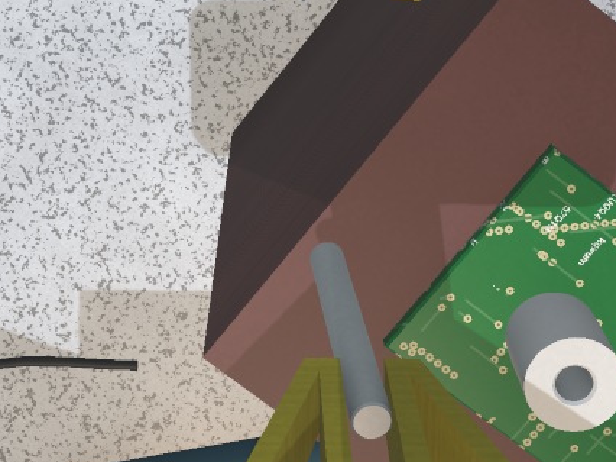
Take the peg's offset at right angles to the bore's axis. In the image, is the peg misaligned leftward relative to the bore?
Yes
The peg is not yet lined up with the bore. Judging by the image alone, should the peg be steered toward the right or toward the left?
Toward the right
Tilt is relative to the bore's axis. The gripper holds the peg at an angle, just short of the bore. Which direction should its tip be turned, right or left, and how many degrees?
Right, 4 degrees
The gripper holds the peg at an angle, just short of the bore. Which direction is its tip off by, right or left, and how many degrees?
Left, 4 degrees
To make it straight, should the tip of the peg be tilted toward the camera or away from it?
The tip should be tilted 6° away from the camera.
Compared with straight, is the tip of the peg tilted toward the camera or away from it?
The tip is tilted 6° toward the camera.
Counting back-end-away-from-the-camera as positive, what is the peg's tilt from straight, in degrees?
6 degrees
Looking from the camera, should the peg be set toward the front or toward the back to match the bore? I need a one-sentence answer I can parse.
It should be set toward the back.
